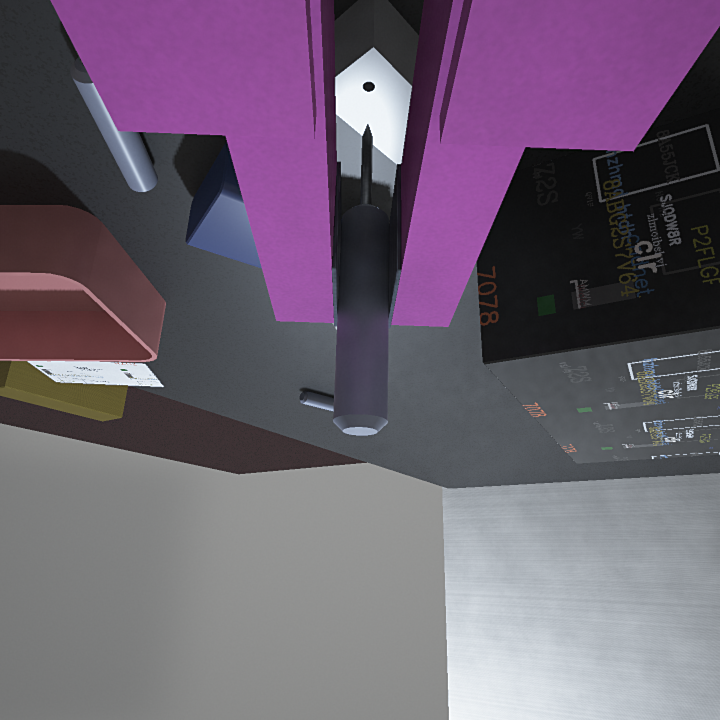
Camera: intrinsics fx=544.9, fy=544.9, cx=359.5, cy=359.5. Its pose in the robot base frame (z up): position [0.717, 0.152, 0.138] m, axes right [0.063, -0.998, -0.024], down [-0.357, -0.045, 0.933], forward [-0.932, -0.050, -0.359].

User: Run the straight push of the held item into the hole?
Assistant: Yes. It's lined up and straight, so push it straight in.
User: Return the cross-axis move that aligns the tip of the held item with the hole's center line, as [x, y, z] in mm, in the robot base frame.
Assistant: [0.0, 0.0, 0.0]
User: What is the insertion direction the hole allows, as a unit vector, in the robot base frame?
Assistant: [0.00, 0.00, -1.00]
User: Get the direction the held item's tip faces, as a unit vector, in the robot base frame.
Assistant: [0.00, 0.00, -1.00]
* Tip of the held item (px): (367, 124)
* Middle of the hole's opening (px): (368, 86)
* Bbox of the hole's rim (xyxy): [362, 81, 375, 91]
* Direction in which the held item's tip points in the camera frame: [0.02, -0.93, 0.36]
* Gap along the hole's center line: 12.4 mm
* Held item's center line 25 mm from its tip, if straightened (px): (365, 207)
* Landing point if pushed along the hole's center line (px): (368, 86)
